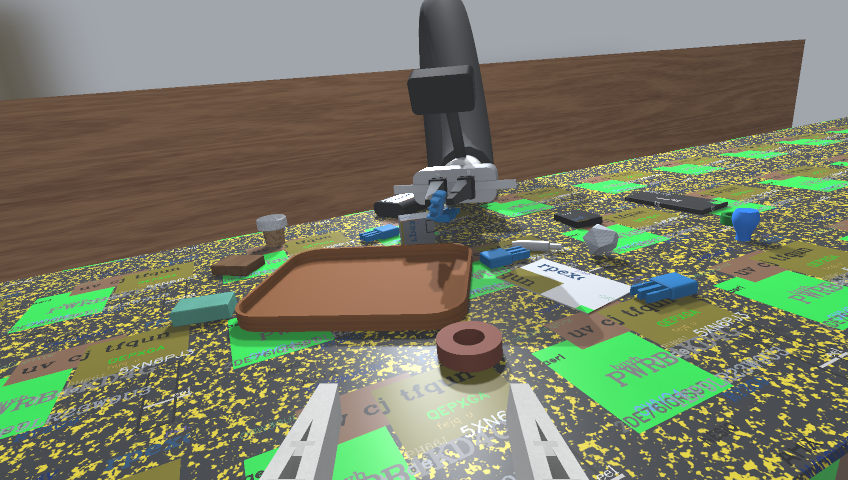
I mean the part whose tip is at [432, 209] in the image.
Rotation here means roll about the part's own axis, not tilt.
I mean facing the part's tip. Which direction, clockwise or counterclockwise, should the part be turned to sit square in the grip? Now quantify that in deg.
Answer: counterclockwise, 15°

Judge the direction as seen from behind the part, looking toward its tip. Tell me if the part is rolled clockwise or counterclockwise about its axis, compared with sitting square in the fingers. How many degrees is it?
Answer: counterclockwise, 15°
